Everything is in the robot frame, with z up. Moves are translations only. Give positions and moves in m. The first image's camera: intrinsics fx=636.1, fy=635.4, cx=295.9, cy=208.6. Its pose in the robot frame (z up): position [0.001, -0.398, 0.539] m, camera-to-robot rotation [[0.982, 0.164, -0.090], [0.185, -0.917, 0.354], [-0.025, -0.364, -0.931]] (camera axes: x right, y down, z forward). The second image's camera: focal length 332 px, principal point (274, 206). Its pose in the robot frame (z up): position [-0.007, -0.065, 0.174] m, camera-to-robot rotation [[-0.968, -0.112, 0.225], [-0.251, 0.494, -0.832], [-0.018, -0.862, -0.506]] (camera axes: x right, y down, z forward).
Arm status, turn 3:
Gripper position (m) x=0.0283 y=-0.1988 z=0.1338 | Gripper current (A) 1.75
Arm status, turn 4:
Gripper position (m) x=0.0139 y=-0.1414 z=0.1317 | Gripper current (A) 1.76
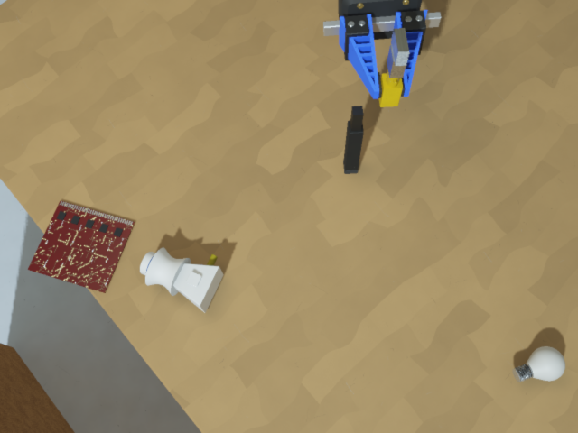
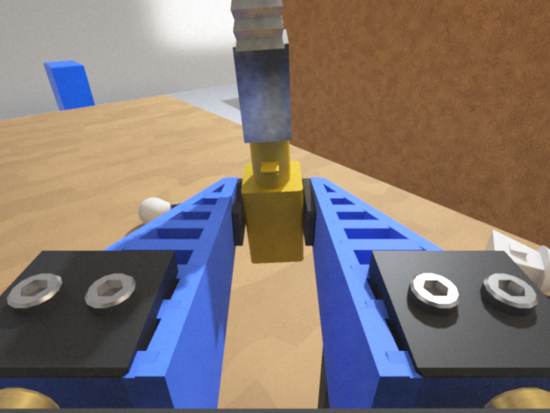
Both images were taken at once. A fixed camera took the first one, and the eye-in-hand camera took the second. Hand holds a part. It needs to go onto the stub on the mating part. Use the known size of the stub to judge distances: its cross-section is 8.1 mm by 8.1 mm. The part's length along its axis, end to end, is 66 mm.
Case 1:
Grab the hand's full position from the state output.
x=0.0139 y=-0.1414 z=0.1317
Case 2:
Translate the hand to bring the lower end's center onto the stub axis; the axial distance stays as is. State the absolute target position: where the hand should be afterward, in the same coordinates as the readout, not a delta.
x=-0.0076 y=-0.1479 z=0.1317
